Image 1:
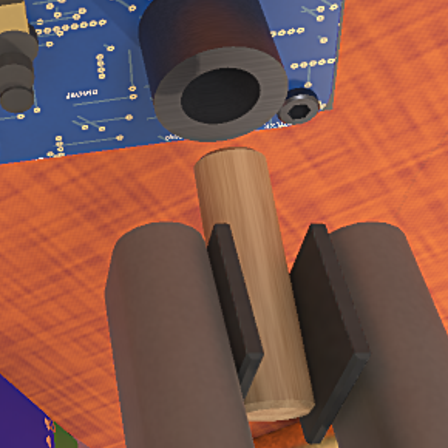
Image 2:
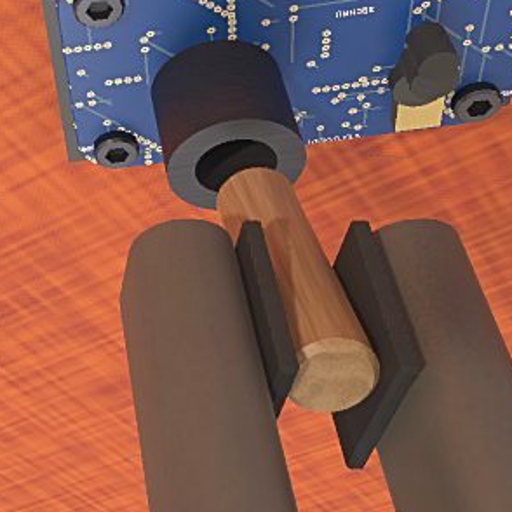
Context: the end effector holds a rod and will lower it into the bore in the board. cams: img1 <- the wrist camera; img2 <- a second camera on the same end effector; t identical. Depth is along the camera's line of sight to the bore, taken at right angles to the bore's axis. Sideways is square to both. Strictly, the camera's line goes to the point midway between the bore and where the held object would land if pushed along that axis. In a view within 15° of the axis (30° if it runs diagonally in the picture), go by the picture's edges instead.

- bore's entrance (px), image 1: (220,96)
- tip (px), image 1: (228,159)
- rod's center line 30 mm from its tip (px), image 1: (269,389)
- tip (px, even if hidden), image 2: (253,197)
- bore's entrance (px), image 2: (236,166)
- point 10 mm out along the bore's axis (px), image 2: (251,227)
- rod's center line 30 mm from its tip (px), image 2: (324,361)
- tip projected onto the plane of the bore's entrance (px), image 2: (240,147)
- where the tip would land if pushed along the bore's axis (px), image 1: (216,115)
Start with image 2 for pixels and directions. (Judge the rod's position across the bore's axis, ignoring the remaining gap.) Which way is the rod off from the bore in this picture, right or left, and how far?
Right, 1.1 mm
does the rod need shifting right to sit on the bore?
no
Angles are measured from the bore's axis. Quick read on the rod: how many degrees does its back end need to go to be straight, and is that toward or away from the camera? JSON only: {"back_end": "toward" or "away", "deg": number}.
{"back_end": "away", "deg": 17}
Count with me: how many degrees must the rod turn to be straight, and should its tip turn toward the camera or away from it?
17 degrees, toward the camera.
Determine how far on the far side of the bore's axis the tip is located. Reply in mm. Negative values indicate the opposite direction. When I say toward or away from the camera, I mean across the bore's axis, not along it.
-3.5
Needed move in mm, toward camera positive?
-3.5 mm
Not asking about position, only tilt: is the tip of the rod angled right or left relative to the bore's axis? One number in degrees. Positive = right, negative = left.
-5
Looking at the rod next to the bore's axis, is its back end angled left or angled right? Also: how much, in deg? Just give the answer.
right, 5 degrees
